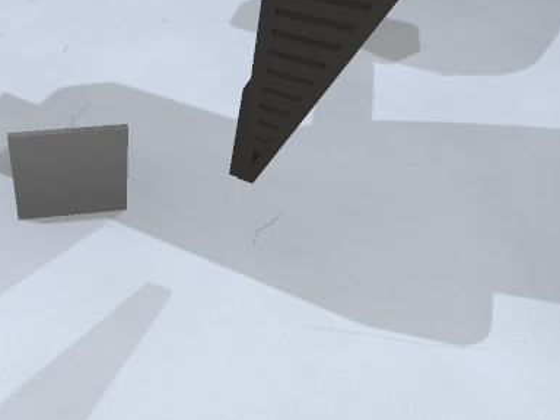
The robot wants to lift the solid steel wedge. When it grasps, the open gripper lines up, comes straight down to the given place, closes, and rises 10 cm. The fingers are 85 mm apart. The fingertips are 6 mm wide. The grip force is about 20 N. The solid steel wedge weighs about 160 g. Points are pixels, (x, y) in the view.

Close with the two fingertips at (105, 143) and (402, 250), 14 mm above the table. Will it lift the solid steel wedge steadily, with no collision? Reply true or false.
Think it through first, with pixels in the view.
Way in: a finger hits the solid steel wedge at (99, 127).
Answer: false
